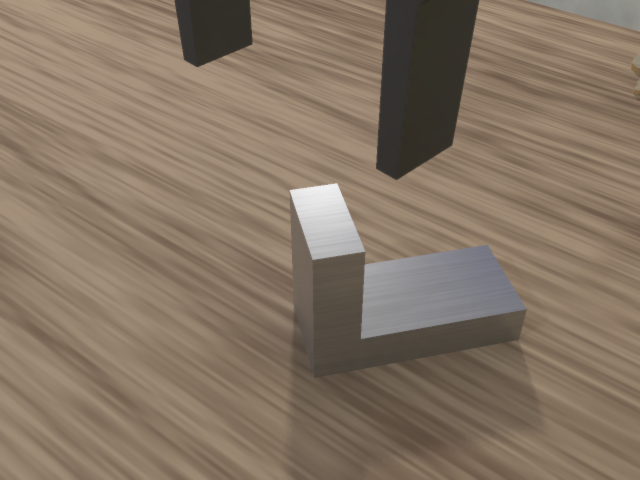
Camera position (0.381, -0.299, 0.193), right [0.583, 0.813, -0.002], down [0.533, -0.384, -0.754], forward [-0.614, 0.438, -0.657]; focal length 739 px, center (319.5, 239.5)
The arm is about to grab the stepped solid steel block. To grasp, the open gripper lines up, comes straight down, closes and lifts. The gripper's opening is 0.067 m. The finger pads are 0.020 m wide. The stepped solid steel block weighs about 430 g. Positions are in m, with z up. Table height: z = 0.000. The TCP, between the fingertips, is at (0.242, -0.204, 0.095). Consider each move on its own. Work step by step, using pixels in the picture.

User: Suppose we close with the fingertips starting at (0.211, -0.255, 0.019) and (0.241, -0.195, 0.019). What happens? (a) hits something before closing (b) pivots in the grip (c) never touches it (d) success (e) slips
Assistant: Open fingertips: (124, 312) and (329, 288)
Their height above the table: 0.019 m
Way in: a finger hits the stepped solid steel block at (325, 191).
Answer: a

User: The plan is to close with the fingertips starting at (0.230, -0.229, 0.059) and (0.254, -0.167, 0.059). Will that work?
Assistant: Open fingertips: (211, 216) and (431, 181)
Their height above the table: 0.059 m
Way in: clear.
Between the pads: nothing. They close 0.007 m short of it.
Answer: No

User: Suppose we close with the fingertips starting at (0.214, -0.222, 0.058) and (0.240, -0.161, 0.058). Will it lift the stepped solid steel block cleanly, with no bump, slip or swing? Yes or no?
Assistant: Open fingertips: (205, 185) and (415, 158)
Their height above the table: 0.058 m
Way in: clear.
Between the pads: nothing. They close 0.005 m short of it.
Answer: No

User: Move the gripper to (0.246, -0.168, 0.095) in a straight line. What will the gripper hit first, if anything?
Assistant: Path of the gripper's tip: (306, 98) to (421, 66)
Height above the table: 0.095 m to 0.095 m
Nothing is in the way.
Answer: Nothing
